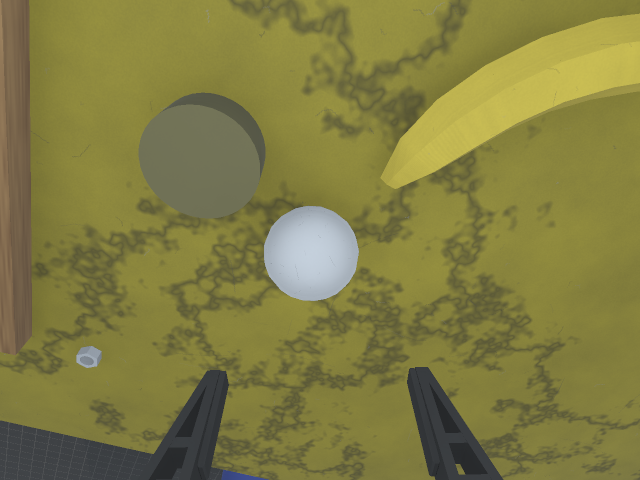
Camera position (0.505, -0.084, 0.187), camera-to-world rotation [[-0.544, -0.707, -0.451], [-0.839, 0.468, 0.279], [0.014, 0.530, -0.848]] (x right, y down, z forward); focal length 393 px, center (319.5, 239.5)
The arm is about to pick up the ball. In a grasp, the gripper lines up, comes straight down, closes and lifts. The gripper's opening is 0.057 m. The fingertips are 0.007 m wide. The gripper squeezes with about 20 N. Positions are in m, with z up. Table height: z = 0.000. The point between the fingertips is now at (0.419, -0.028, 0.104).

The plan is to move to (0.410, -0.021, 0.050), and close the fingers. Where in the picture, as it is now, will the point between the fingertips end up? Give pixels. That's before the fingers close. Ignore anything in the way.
(313, 293)

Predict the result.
The fingers miss it, and close on air.

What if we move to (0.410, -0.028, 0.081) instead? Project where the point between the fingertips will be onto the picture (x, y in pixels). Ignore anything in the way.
(330, 337)

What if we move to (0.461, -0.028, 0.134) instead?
(204, 380)

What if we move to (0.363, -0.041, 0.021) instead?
(391, 299)

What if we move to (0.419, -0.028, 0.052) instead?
(316, 276)

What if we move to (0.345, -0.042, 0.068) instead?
(427, 388)

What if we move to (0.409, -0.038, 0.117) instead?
(364, 417)

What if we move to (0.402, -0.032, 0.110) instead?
(356, 414)
